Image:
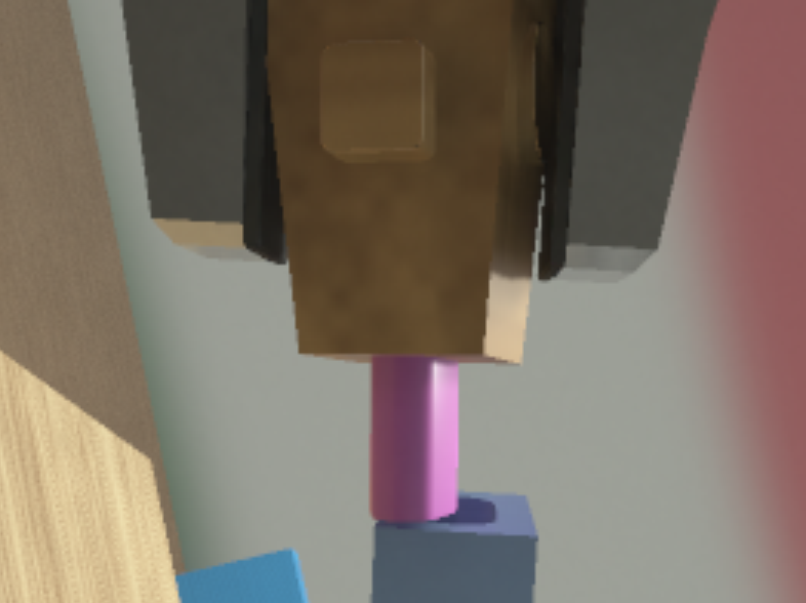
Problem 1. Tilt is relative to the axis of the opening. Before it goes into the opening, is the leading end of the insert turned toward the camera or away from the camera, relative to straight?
toward

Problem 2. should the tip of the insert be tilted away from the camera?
yes

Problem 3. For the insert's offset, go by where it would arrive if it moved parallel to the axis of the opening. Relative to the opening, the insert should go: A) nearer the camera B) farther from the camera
B

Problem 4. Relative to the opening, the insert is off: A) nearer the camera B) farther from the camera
A

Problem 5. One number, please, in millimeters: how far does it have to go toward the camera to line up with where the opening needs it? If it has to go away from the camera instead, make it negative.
-6 mm

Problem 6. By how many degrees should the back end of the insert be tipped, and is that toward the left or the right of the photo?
2°, toward the right.

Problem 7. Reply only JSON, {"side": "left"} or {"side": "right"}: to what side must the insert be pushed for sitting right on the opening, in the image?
{"side": "right"}

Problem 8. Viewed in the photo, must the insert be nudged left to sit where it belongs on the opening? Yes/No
No

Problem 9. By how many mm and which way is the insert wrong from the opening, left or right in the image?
3 mm left
